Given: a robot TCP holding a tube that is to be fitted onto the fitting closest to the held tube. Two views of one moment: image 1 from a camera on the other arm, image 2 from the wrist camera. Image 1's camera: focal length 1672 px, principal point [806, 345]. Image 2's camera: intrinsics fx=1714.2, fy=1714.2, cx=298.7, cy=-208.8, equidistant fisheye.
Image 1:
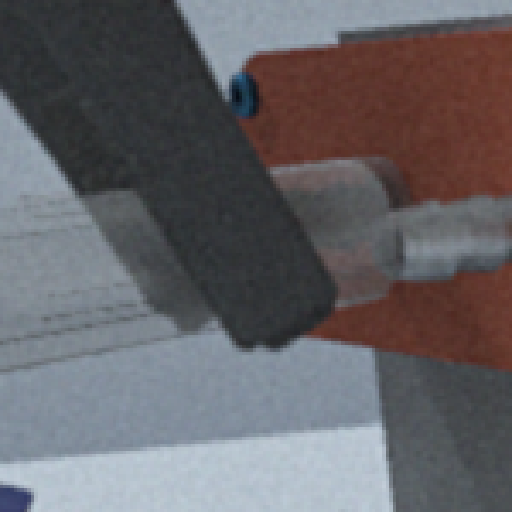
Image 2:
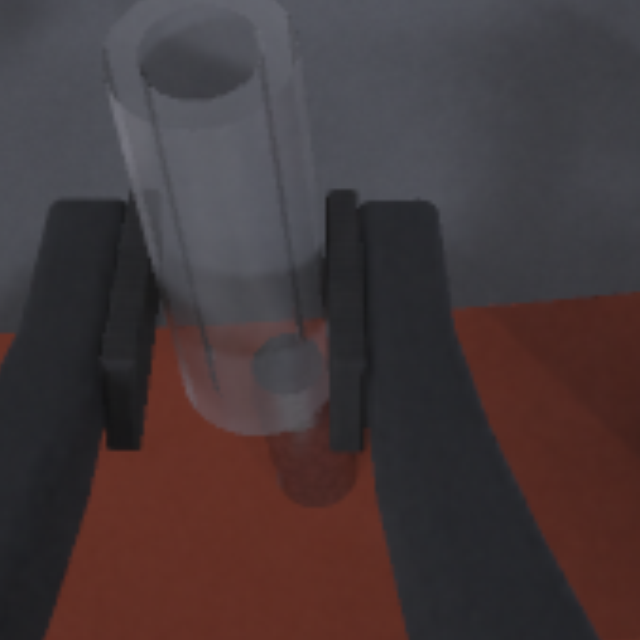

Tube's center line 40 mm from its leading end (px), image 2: [201, 62]
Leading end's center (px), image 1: [364, 229]
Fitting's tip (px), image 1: [387, 248]
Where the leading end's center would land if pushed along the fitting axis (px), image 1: [395, 225]
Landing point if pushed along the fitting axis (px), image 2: [265, 387]
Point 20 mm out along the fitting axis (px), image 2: [253, 239]

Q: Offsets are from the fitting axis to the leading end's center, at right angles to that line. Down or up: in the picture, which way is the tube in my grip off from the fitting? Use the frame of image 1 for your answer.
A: up

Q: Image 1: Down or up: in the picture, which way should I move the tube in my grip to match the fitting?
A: down
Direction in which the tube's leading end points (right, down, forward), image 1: [0.74, -0.20, 0.64]

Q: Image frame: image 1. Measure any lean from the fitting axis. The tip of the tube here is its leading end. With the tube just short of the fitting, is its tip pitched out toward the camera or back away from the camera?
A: Out toward the camera

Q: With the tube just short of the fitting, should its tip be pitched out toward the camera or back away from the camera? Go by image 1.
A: Back away from the camera
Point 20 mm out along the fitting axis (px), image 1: [183, 279]
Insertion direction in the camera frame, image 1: [0.71, -0.17, 0.68]
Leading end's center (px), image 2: [260, 370]
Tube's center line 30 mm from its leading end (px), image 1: [25, 286]

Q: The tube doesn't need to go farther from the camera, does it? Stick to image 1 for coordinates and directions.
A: Yes, it does.

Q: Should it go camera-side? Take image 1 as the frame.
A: No.
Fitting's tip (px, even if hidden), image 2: [287, 363]
